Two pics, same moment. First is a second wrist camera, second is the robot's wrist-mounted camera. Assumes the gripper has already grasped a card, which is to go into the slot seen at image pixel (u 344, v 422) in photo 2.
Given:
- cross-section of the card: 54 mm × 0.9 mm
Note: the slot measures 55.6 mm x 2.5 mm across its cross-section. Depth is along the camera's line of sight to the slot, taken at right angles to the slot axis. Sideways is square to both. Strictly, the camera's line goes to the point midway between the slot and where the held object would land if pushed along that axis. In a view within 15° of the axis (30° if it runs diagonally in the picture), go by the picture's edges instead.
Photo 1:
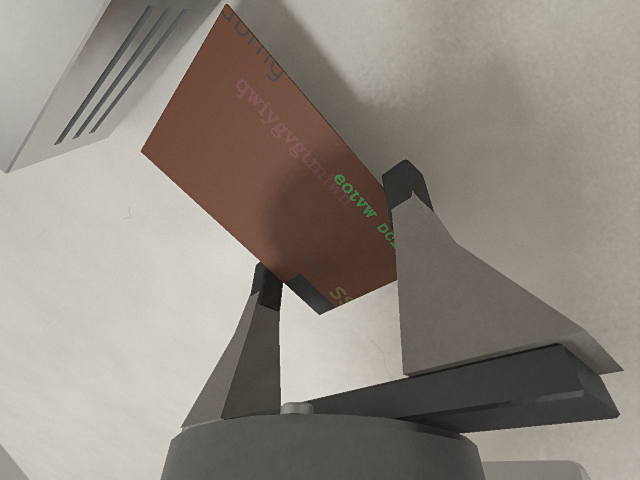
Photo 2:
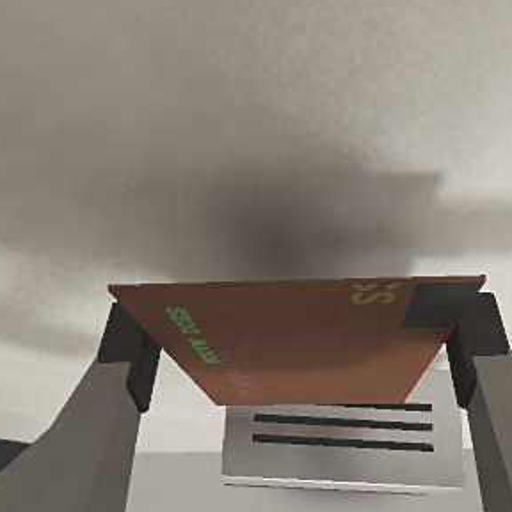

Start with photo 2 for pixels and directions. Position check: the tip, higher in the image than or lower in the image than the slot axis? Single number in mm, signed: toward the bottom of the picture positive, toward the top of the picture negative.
-3.8
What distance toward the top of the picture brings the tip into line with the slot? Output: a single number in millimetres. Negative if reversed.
-3.8
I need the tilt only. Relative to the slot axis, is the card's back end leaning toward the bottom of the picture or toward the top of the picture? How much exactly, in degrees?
up, 1°
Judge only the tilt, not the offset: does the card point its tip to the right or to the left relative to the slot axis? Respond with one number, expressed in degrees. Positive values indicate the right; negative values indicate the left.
8
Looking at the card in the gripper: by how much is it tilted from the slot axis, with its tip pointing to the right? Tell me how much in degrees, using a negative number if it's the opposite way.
8
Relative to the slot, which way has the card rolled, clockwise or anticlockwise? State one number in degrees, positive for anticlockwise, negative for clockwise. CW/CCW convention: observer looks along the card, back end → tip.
3
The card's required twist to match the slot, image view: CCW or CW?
CW
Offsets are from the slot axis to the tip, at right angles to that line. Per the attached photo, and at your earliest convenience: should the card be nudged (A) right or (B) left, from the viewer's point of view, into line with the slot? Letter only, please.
A
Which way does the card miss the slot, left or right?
left
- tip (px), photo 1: (175,90)
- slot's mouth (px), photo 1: (115,83)
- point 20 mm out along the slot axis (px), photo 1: (169,145)
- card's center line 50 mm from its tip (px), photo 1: (301,218)
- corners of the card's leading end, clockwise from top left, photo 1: (222,8), (224,8), (143,147), (141,148)
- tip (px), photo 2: (309,403)
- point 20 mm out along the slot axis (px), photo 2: (356,411)
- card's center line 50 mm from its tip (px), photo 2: (302,354)
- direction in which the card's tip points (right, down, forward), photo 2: [0.06, 0.32, 0.94]
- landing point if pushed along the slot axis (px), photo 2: (305,410)
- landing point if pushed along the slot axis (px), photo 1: (145,52)
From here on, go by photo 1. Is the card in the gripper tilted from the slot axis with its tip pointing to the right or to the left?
left
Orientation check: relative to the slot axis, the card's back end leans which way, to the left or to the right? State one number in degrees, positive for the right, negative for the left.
6
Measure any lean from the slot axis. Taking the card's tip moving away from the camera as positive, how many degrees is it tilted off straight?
5°
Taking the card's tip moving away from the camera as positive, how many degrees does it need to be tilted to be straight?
-5°
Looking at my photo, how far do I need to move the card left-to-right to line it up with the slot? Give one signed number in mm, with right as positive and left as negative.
-11.5 mm
